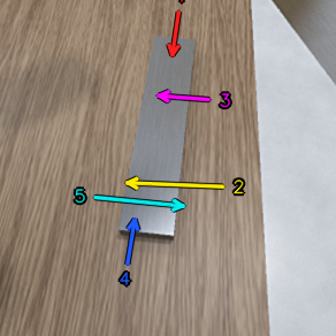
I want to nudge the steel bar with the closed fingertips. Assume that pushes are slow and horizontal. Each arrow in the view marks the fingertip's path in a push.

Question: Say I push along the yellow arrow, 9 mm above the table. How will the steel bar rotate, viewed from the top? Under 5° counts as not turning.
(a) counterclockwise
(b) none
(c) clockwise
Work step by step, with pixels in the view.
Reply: The push goes from (222, 186) to (127, 182).
In the view, it goes mostly left.
The center of mass is at (162, 125).
The push's line passes below the center of mass.
Pushing left, below the center of mass, turns it clockwise.
Answer: c
